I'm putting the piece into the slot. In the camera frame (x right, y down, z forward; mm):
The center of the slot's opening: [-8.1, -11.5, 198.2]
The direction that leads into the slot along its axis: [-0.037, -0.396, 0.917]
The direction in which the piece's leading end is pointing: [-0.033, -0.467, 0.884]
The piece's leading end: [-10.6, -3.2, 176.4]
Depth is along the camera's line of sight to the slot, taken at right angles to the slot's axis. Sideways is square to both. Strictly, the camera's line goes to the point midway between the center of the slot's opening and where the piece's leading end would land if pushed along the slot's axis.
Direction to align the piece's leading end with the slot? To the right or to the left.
Right
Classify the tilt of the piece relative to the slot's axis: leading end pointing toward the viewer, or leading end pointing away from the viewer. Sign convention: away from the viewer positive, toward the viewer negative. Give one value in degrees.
-4
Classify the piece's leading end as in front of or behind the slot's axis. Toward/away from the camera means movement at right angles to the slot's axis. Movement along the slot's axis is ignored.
In front
